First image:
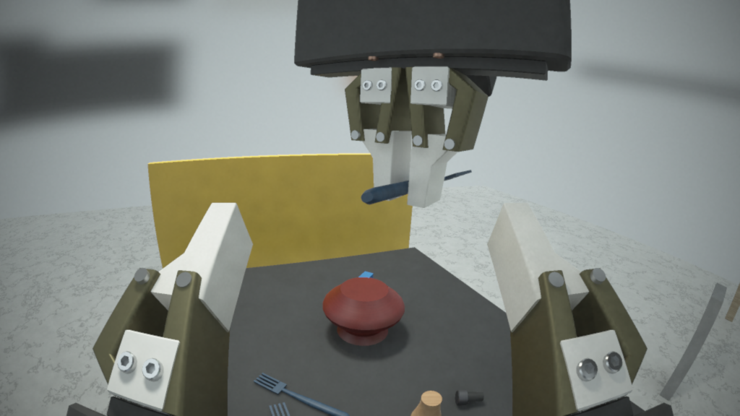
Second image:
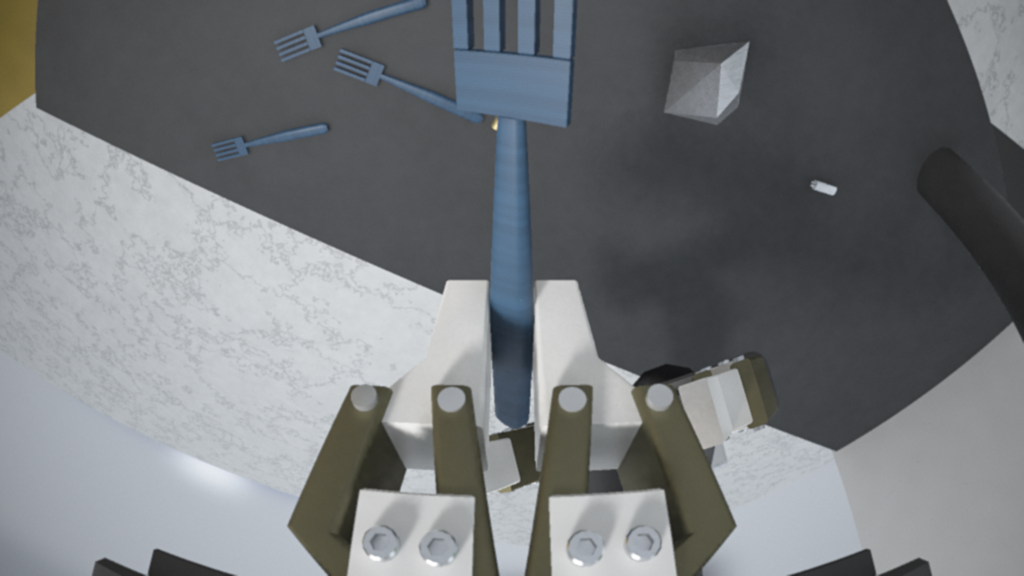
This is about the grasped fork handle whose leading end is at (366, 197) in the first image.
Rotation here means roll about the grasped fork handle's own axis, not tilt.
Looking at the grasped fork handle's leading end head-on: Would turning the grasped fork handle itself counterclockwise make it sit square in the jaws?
No
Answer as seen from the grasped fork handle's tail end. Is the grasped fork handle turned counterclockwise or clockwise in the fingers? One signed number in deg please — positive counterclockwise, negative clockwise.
-26
